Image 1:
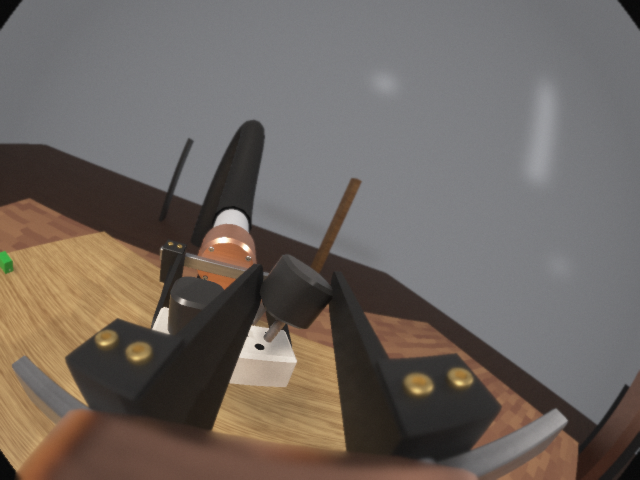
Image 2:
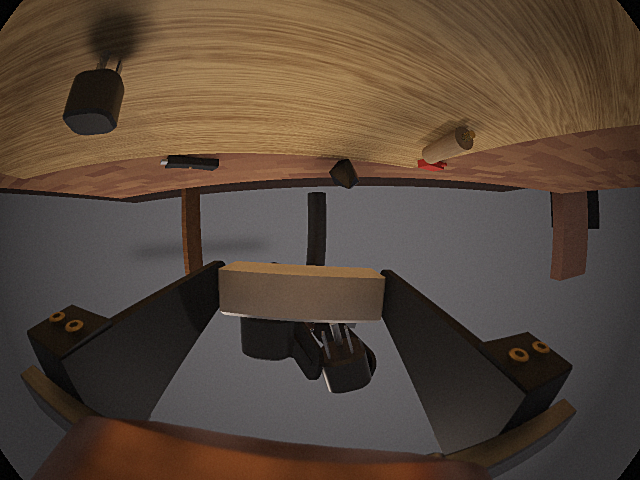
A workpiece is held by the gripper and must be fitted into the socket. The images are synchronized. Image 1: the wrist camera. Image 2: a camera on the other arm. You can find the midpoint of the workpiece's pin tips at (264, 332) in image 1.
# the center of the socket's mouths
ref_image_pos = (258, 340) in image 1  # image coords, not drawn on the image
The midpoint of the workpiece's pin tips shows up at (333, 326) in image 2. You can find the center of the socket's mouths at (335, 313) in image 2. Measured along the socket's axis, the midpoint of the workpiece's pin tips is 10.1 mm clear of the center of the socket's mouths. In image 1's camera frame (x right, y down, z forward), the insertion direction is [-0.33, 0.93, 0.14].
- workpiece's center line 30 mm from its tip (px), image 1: (299, 286)
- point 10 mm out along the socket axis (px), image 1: (262, 325)
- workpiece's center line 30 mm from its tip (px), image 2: (345, 368)
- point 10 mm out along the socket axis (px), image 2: (334, 330)
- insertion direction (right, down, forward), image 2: [0.05, -1.00, -0.04]
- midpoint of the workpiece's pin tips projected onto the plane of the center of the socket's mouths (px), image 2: (334, 309)
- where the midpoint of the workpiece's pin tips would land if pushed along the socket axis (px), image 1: (260, 347)
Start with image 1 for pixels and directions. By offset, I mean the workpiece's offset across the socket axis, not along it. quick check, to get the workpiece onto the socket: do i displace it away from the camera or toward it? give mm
away from the camera, 5.9 mm
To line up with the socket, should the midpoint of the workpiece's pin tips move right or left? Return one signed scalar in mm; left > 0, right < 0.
2.1
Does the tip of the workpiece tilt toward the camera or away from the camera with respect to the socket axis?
toward
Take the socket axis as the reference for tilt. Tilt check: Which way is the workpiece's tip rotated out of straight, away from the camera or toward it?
The tip is rotated 5° toward the camera.
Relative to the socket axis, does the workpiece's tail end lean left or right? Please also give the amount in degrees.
right, 18°
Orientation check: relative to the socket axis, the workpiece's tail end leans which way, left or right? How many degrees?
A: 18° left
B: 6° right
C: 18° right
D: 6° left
C
